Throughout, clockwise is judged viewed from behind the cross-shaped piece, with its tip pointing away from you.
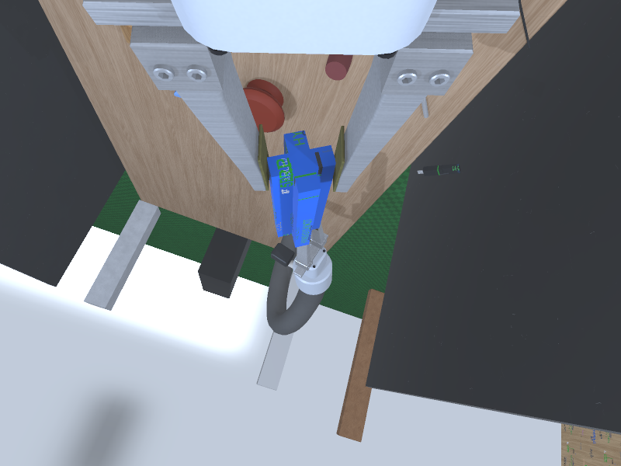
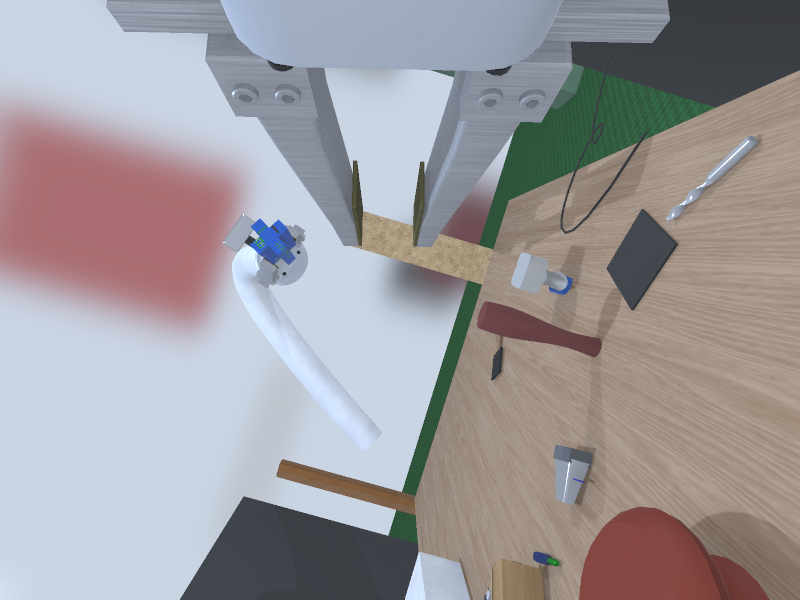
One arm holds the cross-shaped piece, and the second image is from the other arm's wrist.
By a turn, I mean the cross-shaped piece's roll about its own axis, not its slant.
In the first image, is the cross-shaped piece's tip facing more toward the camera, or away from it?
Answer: away
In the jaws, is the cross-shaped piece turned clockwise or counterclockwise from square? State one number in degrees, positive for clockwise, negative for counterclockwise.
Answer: -14
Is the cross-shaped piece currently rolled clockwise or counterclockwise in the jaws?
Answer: counterclockwise
